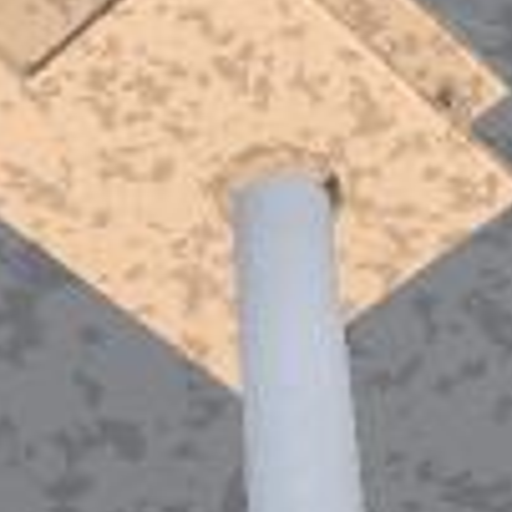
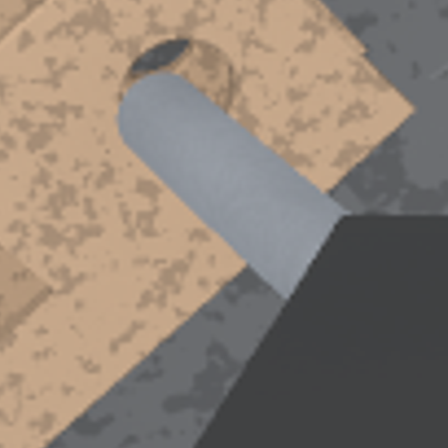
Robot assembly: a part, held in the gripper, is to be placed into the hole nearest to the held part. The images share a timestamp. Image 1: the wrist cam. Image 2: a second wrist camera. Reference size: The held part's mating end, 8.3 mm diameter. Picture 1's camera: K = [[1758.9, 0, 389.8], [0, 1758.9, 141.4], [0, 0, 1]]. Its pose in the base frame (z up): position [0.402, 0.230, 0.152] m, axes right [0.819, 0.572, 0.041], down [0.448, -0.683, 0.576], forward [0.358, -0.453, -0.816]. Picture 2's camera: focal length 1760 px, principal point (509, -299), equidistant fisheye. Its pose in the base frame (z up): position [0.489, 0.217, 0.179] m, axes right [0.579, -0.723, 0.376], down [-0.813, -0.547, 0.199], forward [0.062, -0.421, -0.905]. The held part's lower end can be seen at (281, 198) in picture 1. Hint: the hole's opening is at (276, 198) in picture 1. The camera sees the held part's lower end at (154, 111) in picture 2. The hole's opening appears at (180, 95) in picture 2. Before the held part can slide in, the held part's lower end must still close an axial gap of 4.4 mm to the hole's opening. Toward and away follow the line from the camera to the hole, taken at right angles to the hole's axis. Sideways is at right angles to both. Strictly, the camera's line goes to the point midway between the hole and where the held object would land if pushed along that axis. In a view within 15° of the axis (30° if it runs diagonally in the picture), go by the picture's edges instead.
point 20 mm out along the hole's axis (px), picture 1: (273, 353)
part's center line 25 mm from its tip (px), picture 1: (300, 444)
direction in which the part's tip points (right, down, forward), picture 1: [-0.10, -0.71, 0.70]
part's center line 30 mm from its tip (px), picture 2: (297, 238)
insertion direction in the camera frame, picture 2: [-0.38, -0.20, 0.90]
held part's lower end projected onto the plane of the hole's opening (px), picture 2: (145, 91)
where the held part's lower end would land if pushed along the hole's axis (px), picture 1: (281, 167)
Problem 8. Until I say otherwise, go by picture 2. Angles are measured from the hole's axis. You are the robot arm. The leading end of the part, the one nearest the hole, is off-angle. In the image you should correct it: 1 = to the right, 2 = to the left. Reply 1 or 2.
1
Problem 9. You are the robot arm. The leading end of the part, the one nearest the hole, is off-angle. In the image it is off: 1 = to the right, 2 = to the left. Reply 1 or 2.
2
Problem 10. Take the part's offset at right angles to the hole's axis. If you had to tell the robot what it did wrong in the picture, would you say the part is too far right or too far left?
I'd say it's too far left.
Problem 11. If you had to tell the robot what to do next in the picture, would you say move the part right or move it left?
I'd say move it right.
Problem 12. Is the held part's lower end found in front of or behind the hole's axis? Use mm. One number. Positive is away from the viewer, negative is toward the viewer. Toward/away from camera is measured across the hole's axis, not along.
-1.9
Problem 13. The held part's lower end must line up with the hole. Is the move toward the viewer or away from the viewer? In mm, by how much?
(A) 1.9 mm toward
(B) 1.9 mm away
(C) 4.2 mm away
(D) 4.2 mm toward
B
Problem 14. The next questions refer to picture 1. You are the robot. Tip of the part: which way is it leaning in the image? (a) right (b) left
b
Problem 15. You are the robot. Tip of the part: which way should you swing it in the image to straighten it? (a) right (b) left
a
